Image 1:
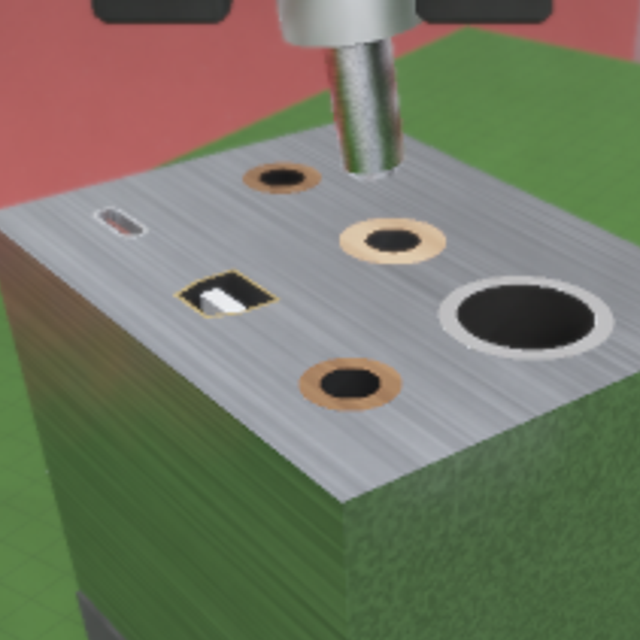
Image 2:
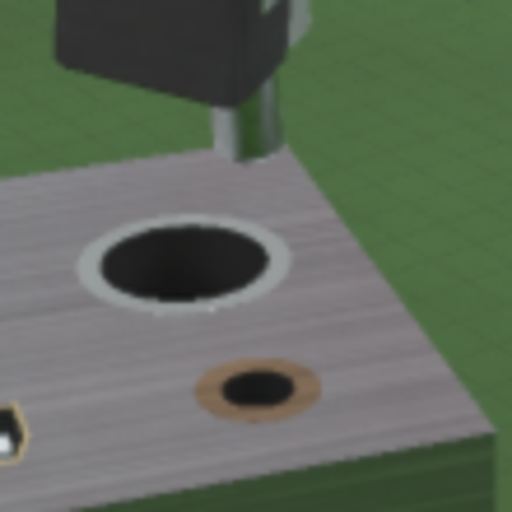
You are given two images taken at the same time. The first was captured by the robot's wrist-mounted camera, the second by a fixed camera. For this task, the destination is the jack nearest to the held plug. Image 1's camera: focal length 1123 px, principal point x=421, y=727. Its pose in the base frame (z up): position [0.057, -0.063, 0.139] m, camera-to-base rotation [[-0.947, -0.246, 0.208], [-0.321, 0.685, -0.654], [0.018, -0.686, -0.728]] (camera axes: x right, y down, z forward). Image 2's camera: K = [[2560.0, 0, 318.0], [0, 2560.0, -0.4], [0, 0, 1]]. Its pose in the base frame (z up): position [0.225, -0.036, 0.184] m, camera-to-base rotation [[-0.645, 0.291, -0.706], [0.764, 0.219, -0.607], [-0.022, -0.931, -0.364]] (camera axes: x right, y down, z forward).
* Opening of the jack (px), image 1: x=350, y=383
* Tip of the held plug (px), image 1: x=375, y=172
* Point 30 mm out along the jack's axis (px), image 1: x=339, y=33
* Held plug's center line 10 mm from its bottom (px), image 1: x=356, y=39
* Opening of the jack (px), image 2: x=258, y=389
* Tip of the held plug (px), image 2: x=251, y=151
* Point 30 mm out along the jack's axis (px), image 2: x=245, y=36
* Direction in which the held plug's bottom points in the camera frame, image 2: [0.10, 0.88, 0.47]
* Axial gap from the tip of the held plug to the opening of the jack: 19 mm
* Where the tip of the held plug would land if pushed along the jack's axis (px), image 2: x=259, y=371
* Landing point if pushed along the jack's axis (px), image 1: x=377, y=378
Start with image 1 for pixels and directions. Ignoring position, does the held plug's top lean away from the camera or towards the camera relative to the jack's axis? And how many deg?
2 deg away
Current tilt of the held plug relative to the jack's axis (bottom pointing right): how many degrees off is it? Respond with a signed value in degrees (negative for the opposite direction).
+8
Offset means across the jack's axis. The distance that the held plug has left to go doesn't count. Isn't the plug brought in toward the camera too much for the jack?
No
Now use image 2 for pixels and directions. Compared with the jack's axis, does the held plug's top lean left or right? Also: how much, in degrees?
5 deg left
